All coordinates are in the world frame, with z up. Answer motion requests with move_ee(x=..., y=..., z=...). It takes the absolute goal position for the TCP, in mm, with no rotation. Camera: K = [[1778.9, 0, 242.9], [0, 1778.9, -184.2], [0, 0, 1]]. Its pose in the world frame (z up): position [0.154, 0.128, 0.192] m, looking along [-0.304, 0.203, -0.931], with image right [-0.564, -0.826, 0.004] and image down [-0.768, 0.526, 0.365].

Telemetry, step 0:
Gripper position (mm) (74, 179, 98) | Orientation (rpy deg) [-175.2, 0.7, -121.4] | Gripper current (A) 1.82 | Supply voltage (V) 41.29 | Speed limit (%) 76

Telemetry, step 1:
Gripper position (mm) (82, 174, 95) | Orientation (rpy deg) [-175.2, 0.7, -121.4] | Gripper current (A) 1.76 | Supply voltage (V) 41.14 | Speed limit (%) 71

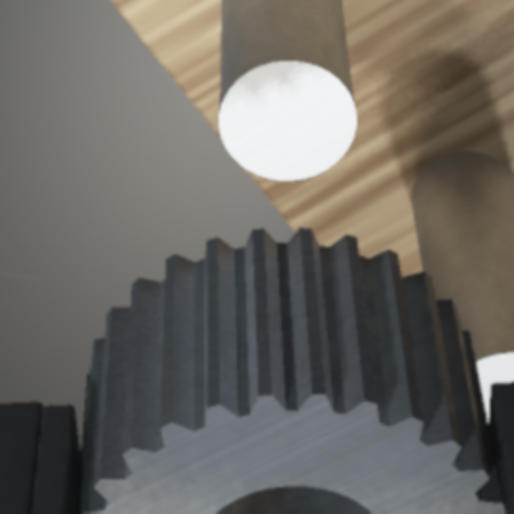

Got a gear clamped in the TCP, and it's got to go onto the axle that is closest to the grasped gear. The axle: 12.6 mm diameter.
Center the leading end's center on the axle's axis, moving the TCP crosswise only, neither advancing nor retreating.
move_ee(x=80, y=173, z=95)
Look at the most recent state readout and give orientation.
[-175.2, 0.7, -121.4]
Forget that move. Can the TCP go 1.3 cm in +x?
move_ee(x=95, y=174, z=95)
